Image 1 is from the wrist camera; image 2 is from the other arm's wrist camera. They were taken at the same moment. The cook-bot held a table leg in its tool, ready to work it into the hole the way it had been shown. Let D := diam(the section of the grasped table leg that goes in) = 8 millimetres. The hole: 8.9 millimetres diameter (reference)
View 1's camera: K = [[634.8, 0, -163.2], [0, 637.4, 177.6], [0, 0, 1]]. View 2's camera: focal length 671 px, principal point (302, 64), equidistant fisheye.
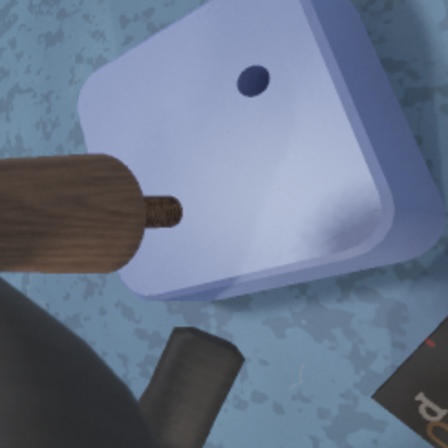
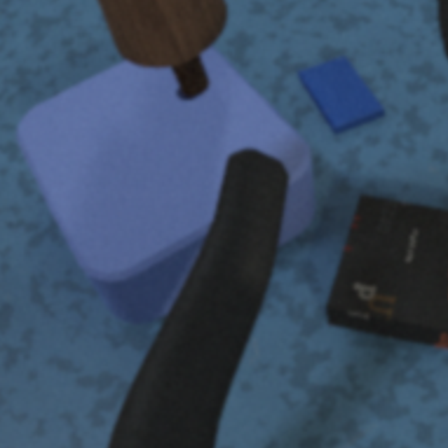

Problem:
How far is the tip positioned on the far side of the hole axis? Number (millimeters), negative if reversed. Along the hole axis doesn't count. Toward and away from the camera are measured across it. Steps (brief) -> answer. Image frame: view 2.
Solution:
View 2: tip at (195, 85), hole at (189, 90)
View 1: tip at (169, 211), hole at (253, 81)
Let g be the gap along the axis, d the offset away from view 2's camera, and s the offset to the right in view 2
s ≈ 2.1 mm
In view 2 it looks 0.9 mm out along the axis: 0.73 g + 0.69 d = 0.9
In view 1 it looks 34.2 mm across the axis (down is positive): -0.91 d - 0.42 s = 34.2
Solving: g = 37.7 mm, d = -38.6 mm
Answer: -38.6
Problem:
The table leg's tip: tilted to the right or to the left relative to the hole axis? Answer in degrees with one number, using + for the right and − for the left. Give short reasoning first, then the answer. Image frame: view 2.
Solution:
Tip at (195, 85)
20 mm back along its center line: (173, 32)
If it were straight, that would be at (180, 25)
The difference has a component of 8.4 px to the left
At about 4.25 px/mm, that's 8.4 / 4.25 = 2.0 mm
Its back end leans asin(2.0 / 20) = 6° that way, so its tip points to the right
Answer: 6
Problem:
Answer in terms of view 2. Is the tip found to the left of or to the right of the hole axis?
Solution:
right
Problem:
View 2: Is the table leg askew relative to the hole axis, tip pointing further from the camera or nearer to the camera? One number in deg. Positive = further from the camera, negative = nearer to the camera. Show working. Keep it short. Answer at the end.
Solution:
Tip at (195, 85)
20 mm back along its center line: (173, 32)
If it were straight, that would be at (180, 25)
The difference has a component of 4.4 px nearer to the camera
At about 2.61 px/mm, that's 4.4 / 2.61 = 1.7 mm
Its back end leans asin(1.7 / 20) = 5° that way, so its tip points further from the camera
Answer: 5
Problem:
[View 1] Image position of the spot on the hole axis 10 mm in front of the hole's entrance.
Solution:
(232, 75)
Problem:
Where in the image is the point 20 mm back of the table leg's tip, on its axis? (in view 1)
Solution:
(107, 213)
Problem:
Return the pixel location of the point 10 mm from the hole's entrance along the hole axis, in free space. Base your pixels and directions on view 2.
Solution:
(183, 69)
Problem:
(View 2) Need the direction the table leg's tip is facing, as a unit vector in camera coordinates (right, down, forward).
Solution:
[0.14, 0.65, 0.75]
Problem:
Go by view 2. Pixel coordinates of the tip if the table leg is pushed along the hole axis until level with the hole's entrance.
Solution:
(218, 176)
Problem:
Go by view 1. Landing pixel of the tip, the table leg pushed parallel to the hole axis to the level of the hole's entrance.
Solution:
(258, 220)
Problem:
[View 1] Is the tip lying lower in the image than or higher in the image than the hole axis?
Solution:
lower
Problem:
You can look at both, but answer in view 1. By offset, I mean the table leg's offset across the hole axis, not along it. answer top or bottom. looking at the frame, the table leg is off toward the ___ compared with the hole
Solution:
bottom
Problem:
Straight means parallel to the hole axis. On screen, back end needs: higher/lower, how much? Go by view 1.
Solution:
Higher, 6°
